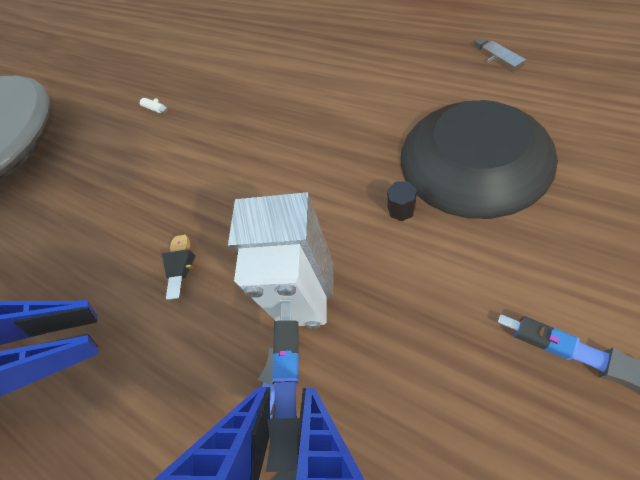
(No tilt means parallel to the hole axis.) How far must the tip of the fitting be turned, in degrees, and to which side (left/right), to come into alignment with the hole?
3 degrees, right

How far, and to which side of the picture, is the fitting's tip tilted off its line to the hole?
3° to the left
